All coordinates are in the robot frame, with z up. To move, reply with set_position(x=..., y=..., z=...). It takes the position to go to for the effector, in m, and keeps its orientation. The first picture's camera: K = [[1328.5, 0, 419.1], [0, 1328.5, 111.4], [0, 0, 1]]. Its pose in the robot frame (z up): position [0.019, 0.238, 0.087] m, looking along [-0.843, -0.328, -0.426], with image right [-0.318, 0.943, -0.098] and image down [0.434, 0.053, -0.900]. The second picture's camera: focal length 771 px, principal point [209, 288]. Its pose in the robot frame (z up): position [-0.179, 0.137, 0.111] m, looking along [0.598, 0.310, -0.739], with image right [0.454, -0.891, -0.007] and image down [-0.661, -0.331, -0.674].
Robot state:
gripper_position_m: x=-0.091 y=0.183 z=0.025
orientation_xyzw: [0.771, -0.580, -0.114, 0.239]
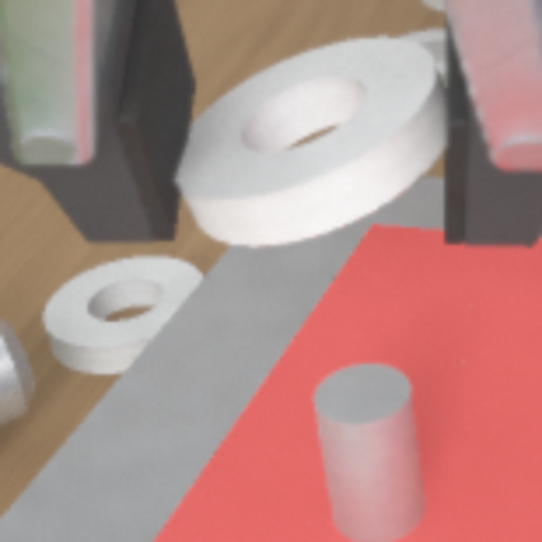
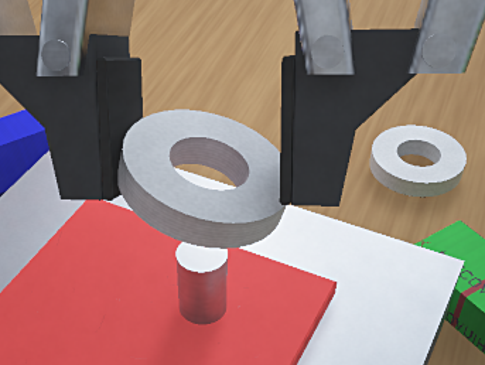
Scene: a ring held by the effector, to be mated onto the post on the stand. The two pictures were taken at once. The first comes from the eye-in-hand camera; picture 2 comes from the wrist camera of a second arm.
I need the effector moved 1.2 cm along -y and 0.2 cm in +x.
set_position(x=-0.089, y=0.171, z=0.025)
